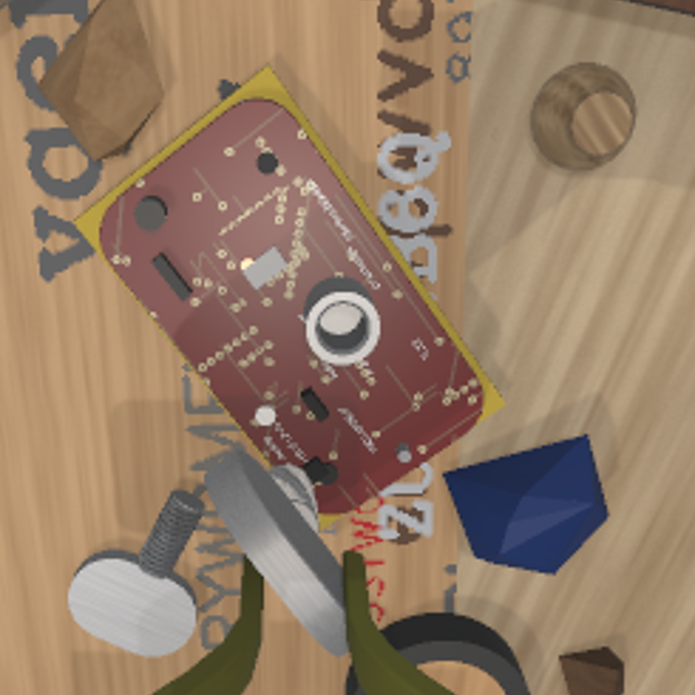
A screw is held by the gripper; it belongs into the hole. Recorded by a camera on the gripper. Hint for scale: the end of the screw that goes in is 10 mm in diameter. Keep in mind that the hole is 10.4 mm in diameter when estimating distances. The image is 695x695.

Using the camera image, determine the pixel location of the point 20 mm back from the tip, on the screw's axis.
(288, 525)

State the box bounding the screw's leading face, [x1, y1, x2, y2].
[257, 464, 312, 516]

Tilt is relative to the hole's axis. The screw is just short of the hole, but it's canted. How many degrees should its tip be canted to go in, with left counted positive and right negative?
-2°

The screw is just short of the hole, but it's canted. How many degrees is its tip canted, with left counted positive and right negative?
+2°

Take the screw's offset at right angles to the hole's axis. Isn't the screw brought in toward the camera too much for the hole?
No

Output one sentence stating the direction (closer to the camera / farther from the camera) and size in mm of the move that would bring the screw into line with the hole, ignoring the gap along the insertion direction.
Move it 13 mm closer to the camera.

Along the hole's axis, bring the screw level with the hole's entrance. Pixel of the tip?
(281, 393)

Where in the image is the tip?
(285, 490)

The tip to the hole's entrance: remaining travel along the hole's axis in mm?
Hard to tell from nearly end-on: roughly 48 to 74 mm. A side view would help.

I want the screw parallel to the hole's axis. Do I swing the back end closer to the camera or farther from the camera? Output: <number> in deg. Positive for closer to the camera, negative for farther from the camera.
-6

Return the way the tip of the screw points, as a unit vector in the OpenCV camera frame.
[-0.02, -0.29, 0.96]

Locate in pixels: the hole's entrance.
(343, 328)

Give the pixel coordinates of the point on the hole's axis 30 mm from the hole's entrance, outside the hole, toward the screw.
(352, 367)

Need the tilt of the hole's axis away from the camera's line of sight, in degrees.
15
